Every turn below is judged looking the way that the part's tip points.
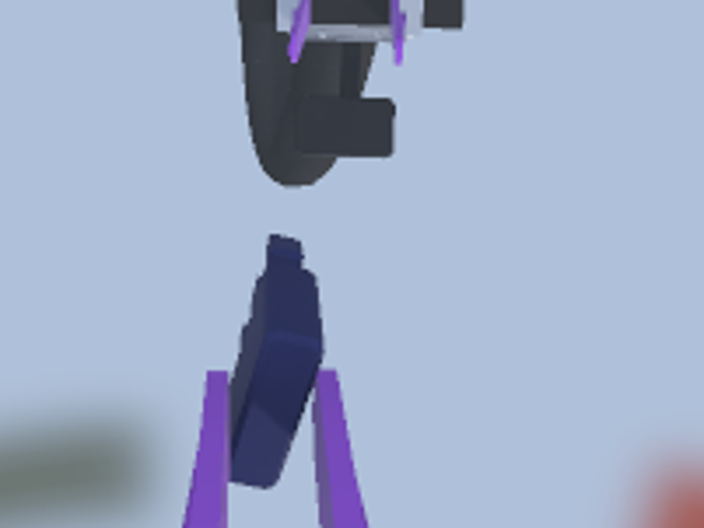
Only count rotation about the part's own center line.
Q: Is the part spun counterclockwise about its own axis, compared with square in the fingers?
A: no
